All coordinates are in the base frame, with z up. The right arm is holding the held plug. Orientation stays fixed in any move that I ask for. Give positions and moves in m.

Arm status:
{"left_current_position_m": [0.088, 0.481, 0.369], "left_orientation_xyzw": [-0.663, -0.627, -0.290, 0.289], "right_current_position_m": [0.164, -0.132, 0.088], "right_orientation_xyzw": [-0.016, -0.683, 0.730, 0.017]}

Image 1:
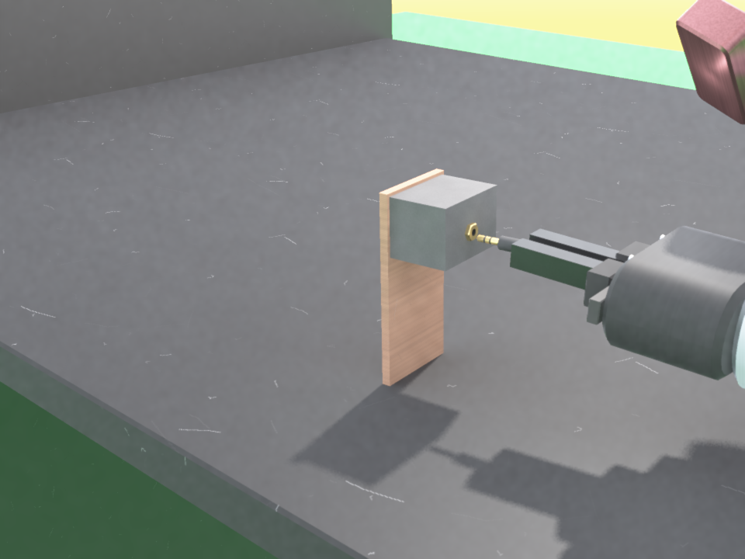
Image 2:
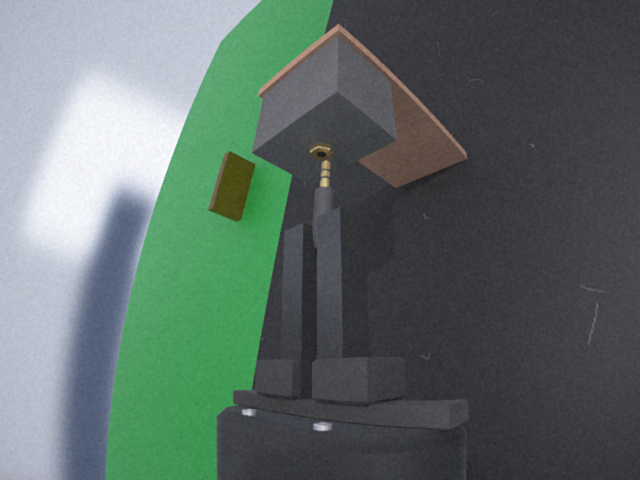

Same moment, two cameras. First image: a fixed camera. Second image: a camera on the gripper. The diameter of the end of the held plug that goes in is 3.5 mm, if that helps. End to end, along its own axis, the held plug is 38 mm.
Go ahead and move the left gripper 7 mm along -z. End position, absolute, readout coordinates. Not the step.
[0.088, 0.481, 0.362]
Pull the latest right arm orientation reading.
[-0.016, -0.683, 0.730, 0.017]
